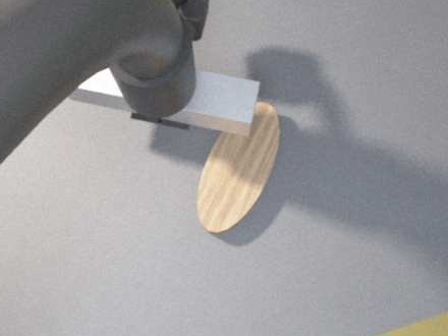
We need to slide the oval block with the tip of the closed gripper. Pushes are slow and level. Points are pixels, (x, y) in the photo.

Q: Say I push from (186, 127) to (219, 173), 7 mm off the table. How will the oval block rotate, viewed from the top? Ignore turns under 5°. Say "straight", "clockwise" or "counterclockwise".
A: counterclockwise
